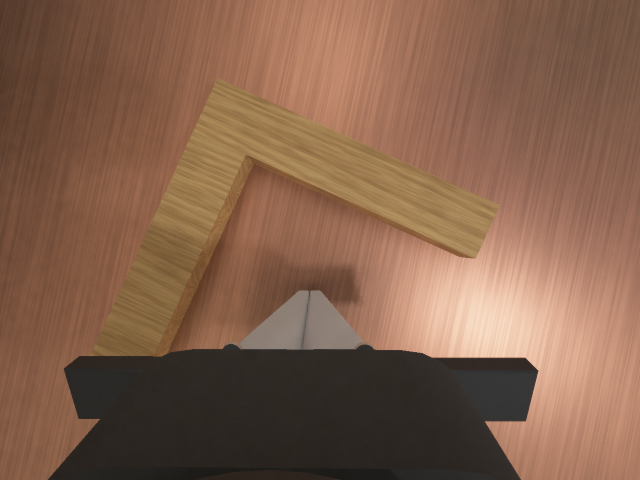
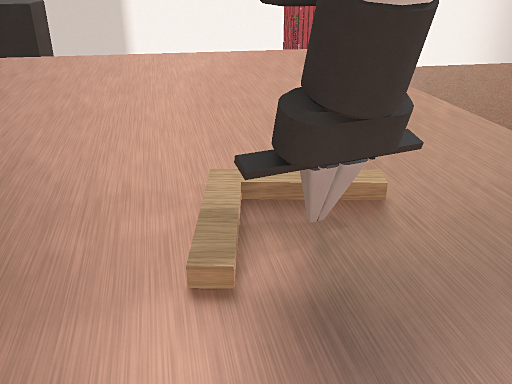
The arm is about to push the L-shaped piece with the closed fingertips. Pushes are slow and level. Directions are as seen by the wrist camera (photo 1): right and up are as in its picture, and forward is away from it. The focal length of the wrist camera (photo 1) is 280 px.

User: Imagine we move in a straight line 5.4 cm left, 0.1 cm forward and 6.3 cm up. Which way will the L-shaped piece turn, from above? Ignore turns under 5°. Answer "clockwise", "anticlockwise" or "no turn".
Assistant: clockwise
